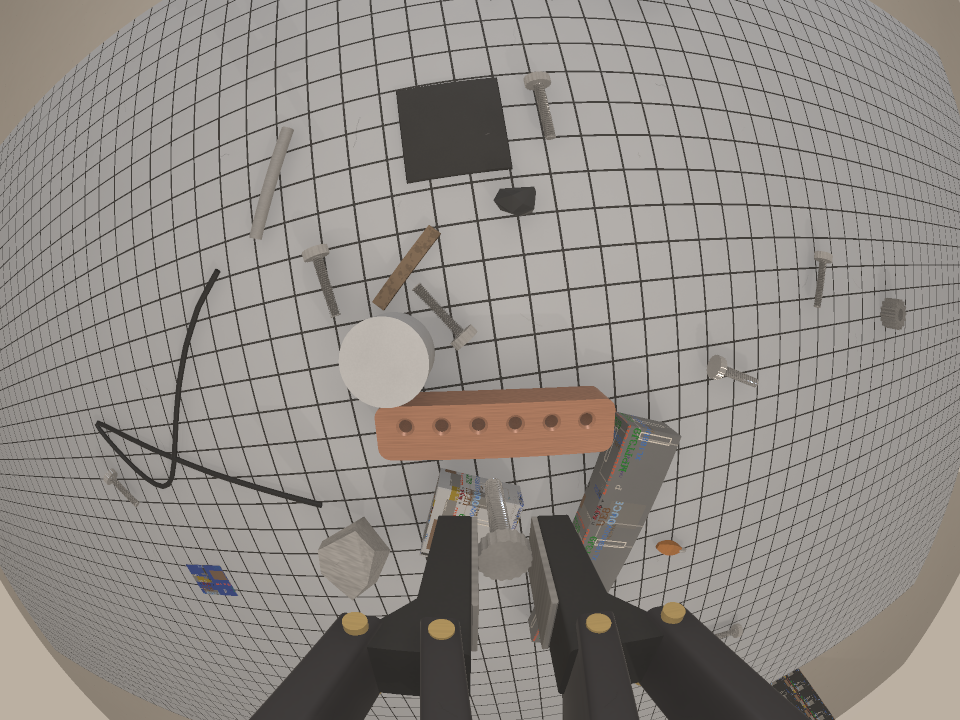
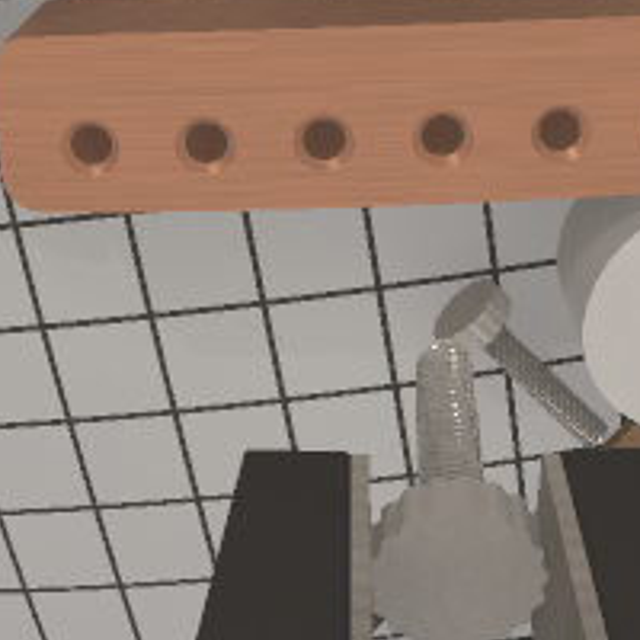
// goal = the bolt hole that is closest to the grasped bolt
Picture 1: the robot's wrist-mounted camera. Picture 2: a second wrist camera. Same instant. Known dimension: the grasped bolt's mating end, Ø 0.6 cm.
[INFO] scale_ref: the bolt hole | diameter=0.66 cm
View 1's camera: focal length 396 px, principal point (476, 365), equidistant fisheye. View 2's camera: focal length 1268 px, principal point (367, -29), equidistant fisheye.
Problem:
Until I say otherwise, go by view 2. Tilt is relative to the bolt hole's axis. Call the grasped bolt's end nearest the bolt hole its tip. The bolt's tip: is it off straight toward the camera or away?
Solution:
Away, by 3°.
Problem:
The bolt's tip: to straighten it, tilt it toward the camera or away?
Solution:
Toward, by 3°.
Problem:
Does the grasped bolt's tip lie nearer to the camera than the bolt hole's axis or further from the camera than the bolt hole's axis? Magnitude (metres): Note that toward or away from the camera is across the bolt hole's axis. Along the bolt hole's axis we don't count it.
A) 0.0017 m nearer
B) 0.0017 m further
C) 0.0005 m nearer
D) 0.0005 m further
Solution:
B
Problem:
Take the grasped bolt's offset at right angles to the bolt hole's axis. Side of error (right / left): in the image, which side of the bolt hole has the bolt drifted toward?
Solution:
Left
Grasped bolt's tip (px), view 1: (493, 484)
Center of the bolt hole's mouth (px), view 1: (478, 425)
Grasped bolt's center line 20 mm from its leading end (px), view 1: (498, 520)
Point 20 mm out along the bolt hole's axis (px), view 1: (479, 441)
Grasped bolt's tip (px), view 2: (443, 366)
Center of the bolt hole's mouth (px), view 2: (443, 138)
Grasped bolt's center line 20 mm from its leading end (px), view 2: (450, 465)
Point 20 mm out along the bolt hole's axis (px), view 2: (452, 189)
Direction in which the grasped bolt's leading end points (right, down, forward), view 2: [0.03, -0.17, 0.99]
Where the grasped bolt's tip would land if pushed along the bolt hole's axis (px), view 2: (416, 153)
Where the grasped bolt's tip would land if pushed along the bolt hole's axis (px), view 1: (486, 420)
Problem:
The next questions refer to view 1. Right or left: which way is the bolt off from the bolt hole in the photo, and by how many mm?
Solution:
Right, 4.1 mm
